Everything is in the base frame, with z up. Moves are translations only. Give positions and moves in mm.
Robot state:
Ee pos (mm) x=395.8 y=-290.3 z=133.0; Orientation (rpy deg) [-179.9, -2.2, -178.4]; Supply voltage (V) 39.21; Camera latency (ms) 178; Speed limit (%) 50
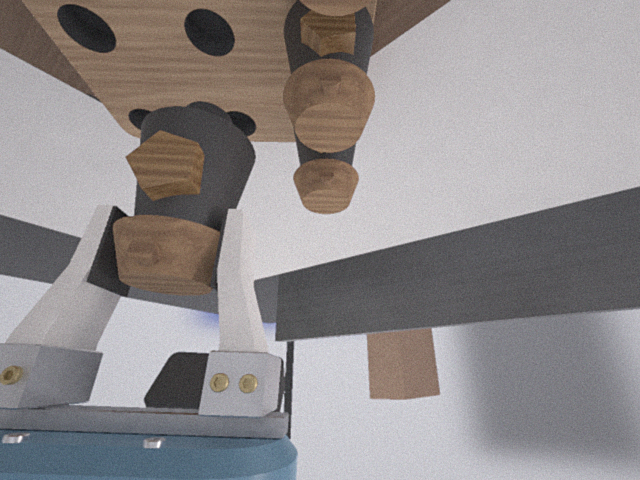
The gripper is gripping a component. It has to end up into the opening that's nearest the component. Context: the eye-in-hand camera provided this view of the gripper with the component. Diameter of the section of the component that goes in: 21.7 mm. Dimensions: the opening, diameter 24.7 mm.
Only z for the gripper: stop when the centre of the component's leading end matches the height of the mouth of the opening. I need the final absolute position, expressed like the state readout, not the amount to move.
x=395.8 y=-290.3 z=79.7
